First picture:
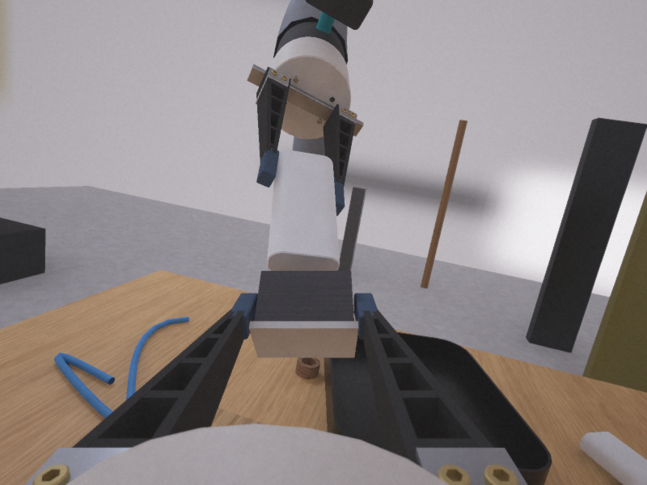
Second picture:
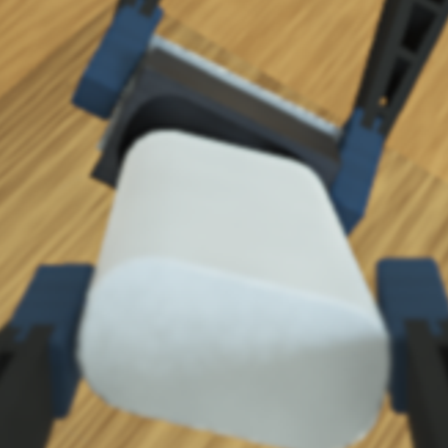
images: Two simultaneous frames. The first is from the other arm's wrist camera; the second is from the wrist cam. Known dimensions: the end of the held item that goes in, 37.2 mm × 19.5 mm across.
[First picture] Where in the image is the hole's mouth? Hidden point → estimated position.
(307, 285)
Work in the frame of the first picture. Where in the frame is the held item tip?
(303, 266)
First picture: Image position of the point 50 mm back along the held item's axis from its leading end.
(304, 198)
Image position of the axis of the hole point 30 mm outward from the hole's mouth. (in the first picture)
(308, 239)
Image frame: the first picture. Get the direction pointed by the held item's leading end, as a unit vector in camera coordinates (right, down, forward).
[0.03, 0.77, -0.63]
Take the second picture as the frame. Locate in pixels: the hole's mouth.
(215, 171)
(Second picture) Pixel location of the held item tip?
(222, 197)
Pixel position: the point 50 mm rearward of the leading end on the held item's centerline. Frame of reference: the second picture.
(229, 278)
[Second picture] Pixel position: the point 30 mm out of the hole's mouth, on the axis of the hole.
(210, 213)
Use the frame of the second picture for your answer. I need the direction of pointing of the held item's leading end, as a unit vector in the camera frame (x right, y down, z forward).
[-0.05, -0.15, 0.99]
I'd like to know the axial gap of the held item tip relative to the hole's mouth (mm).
12.6 mm
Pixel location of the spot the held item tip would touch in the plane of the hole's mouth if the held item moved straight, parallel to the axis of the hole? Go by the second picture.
(223, 180)
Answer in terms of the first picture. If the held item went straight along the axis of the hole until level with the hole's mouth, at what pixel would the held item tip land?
(302, 286)
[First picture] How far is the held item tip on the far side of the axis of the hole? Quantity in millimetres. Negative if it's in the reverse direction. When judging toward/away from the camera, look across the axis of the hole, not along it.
1.1
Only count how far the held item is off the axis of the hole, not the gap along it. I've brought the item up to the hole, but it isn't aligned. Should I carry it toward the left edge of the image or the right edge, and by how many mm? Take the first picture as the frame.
The right edge, 2.2 mm
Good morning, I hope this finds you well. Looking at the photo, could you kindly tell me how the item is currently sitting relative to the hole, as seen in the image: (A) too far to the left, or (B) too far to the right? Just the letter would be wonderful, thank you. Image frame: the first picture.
A
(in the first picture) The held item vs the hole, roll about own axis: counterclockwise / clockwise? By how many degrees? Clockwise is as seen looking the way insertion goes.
Counterclockwise, 12°
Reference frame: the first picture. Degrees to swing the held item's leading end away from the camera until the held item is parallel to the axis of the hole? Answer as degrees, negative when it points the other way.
-2
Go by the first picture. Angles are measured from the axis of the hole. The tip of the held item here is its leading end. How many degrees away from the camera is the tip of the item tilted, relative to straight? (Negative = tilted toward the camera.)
2°
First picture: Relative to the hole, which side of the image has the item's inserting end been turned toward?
Right
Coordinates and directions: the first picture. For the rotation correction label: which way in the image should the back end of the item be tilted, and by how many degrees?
Right, 2°
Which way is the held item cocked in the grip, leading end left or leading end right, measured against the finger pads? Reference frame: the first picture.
Right
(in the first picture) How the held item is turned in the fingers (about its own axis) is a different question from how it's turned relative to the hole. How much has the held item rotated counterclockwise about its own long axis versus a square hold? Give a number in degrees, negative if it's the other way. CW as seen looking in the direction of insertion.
-16
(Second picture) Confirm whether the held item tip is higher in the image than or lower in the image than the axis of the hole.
Lower
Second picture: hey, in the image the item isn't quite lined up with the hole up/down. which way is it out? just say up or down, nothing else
down
